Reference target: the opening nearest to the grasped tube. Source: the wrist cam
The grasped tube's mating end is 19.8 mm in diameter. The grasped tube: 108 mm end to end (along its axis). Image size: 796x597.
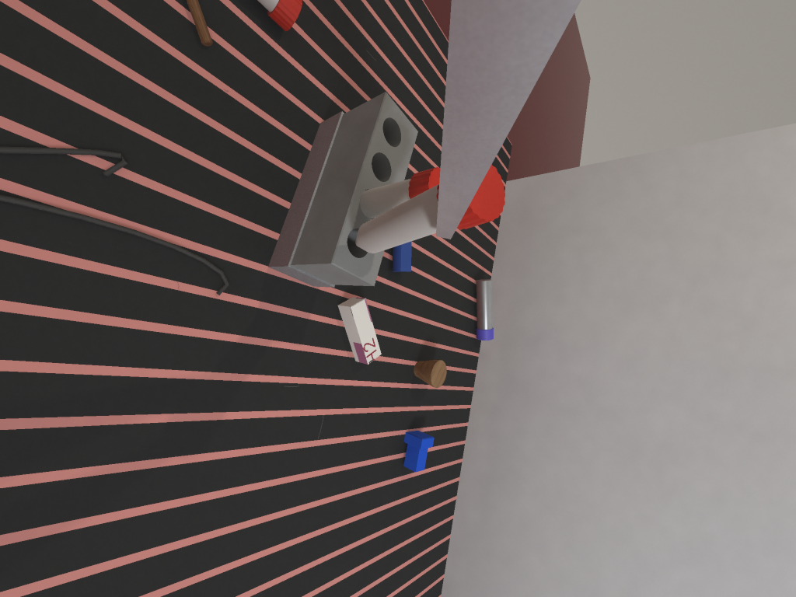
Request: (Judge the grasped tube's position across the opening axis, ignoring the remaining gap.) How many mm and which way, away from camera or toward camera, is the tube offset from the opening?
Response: 4.5 mm toward the camera.

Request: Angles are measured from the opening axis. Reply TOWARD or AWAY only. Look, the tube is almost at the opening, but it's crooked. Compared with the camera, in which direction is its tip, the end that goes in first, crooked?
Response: AWAY

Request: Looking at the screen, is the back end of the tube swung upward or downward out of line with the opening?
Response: upward
